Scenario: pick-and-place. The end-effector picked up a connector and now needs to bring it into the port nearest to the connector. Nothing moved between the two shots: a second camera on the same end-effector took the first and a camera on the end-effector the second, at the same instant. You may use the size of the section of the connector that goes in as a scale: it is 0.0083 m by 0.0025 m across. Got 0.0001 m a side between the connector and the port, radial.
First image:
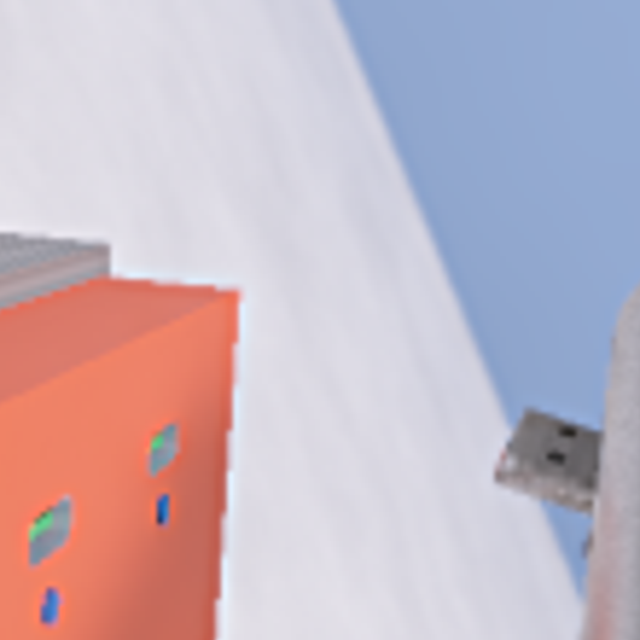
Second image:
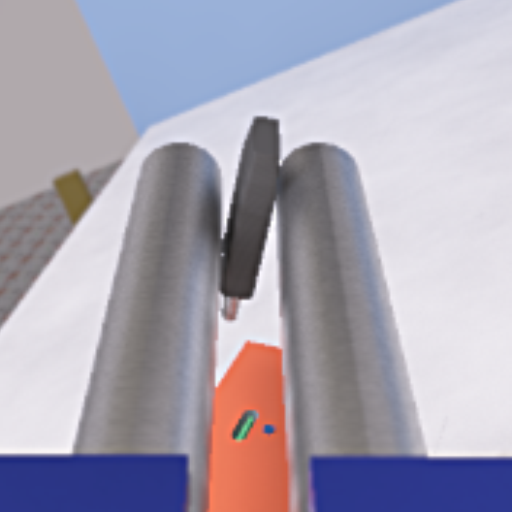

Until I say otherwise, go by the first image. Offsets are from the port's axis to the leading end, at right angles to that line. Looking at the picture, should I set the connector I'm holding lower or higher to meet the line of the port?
lower
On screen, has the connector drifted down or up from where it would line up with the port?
Up
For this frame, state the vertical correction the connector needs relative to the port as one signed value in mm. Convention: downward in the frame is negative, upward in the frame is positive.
-2.4 mm
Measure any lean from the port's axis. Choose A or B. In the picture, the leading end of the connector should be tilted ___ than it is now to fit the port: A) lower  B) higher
A
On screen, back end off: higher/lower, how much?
Lower, 13°
